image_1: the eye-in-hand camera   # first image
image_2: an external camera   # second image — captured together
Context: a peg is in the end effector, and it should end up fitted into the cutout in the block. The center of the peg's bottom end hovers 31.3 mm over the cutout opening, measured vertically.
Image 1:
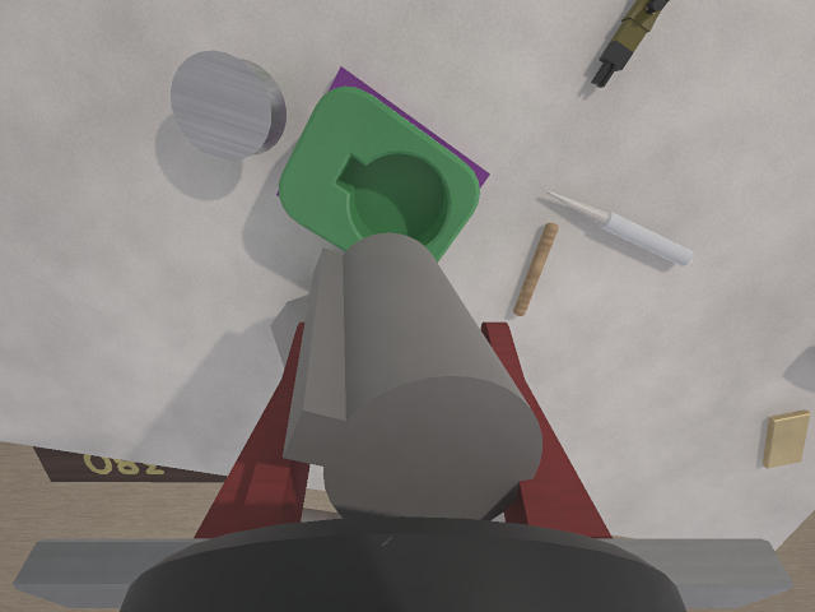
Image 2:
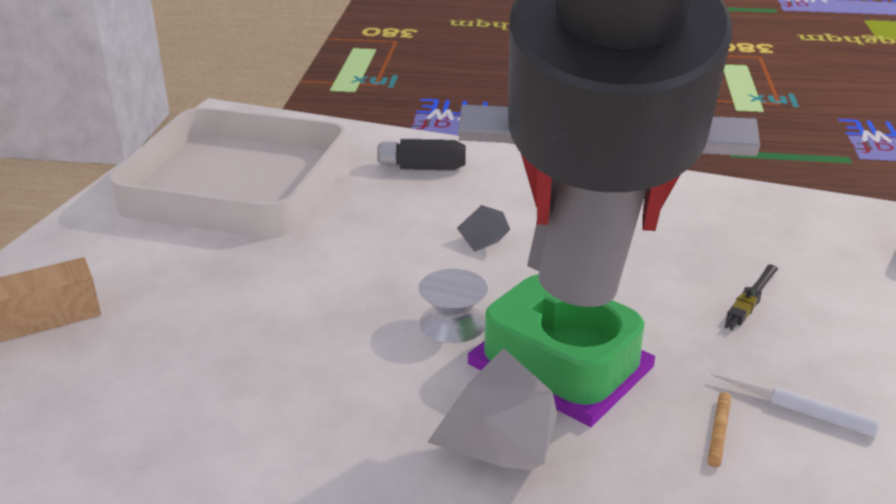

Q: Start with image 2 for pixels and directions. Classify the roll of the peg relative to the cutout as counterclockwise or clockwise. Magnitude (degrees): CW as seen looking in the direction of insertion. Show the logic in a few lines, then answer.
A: Across its tip, its midline runs from [536, 264] to [620, 301]
Matched to the cutout, that would run from [540, 261] to [616, 303]
So it's rolled about 8° counterclockwise
Answer: 8 deg counterclockwise
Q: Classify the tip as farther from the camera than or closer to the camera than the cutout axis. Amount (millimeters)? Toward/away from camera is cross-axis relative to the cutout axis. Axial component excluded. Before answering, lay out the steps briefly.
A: Tip at [577, 282], cutout at [580, 321]
Gap along the axis ≈ 31.3 mm
Pushed straight in, it lands at [572, 344]
Its miss has a component of 23.7 px closer to the camera
Scale that way ≈ 1.4 px/mm
Offset = 23.7 / 1.4 = 16.9 mm
Answer: 16.9 mm closer
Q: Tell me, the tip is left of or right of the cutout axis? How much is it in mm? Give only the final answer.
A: 2.4 mm left
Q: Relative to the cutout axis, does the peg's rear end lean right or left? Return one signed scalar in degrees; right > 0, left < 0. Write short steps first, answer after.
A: Tip at [577, 282]
30 mm back along its center line: [594, 219]
If it were straight, that would be at [583, 218]
The difference has a component of 10.8 px right
At about 2.61 px/mm, that's 10.8 / 2.61 = 4.1 mm
Its rear end leans asin(4.1 / 30) = 8° that way, so its tip points left
Answer: +8
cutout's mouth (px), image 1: [398, 206]
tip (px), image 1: [387, 286]
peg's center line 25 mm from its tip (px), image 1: [397, 326]
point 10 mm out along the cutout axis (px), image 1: [398, 213]
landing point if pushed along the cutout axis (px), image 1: [390, 253]
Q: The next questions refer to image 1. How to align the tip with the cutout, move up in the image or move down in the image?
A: up
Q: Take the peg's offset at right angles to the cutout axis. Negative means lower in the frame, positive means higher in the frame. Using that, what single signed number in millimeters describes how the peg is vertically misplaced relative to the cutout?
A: -16.8 mm
